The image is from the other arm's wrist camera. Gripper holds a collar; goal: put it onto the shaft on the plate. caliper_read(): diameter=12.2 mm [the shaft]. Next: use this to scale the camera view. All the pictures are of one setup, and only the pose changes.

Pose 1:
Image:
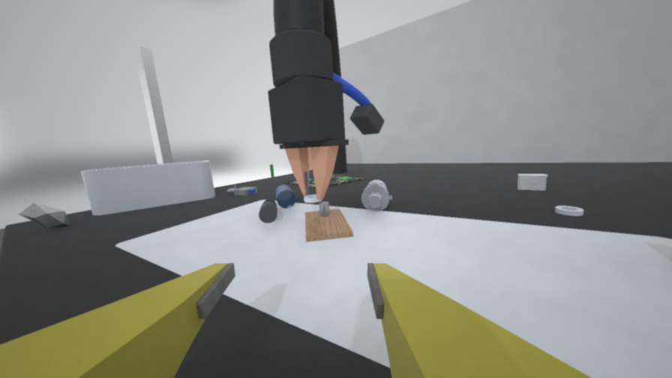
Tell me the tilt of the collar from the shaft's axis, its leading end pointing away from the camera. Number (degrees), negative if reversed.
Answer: 0
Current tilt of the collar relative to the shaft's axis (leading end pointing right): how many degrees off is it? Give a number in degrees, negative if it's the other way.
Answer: 0
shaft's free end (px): (323, 203)

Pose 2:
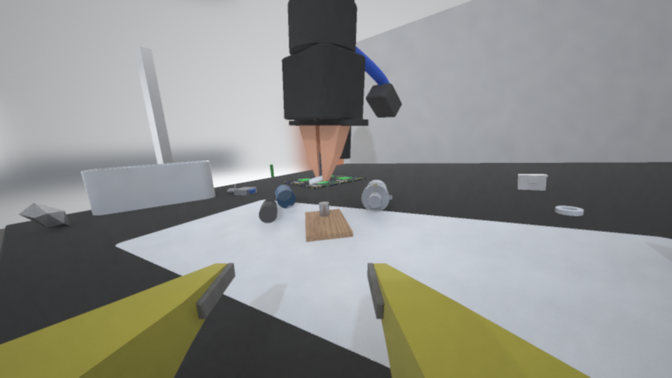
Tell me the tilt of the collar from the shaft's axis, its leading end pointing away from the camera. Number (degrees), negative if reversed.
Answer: -14
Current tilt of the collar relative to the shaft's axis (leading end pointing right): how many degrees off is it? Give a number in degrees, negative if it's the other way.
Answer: 13
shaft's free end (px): (323, 203)

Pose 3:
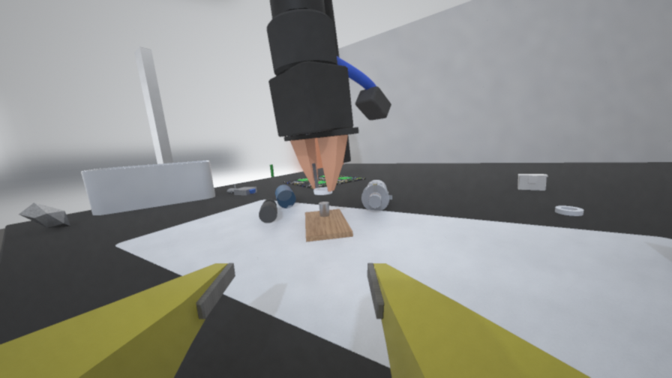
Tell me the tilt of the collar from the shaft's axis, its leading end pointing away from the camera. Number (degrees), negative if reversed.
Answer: -1
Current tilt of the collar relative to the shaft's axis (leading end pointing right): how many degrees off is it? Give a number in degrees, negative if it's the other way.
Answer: 0
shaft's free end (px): (323, 203)

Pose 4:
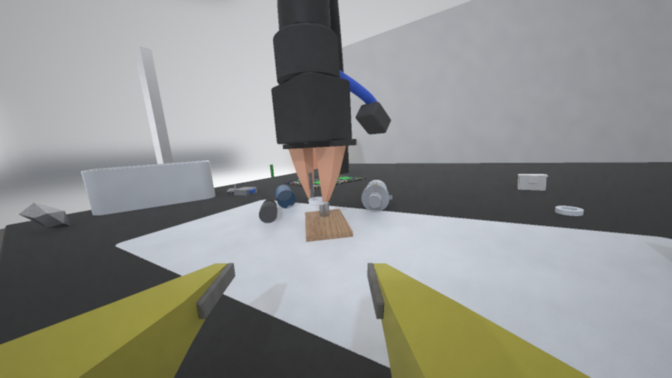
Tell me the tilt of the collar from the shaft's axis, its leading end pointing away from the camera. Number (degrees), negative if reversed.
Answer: 0
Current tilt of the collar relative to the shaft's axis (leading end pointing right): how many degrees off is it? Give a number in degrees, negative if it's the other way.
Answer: 0
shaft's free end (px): (323, 203)

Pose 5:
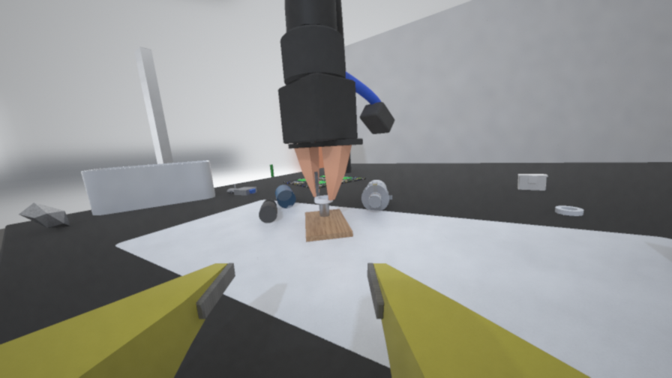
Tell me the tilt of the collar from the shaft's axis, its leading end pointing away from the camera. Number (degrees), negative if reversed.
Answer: 0
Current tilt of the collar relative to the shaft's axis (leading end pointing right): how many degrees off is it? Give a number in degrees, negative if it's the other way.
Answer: 0
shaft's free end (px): (323, 203)

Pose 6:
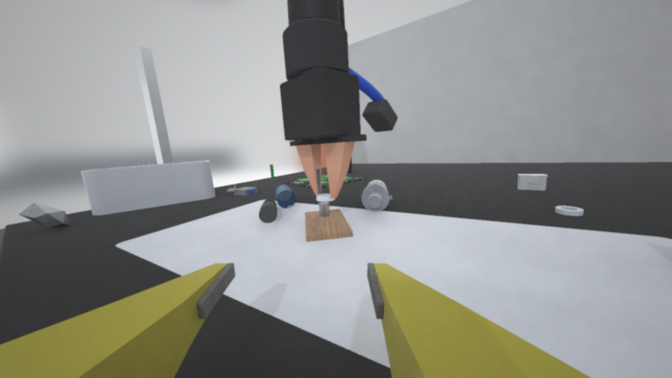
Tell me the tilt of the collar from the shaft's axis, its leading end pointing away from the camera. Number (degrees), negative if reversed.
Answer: -1
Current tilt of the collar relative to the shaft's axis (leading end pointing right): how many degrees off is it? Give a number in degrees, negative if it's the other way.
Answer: -2
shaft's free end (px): (323, 203)

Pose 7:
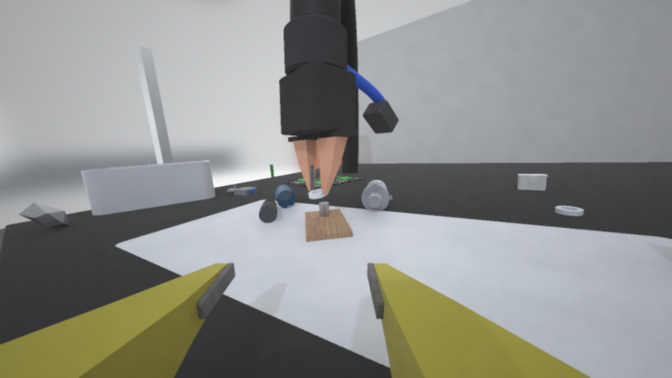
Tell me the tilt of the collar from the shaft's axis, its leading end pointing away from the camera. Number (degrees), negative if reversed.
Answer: 5
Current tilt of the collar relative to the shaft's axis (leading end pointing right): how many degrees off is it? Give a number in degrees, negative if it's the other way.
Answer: 8
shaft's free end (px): (323, 203)

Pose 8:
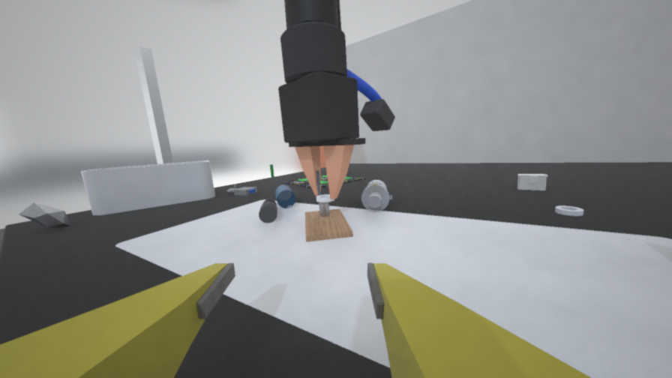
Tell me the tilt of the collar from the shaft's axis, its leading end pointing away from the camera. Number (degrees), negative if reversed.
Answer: -2
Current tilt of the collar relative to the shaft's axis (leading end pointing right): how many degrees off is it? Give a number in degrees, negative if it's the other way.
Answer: -1
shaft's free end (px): (323, 203)
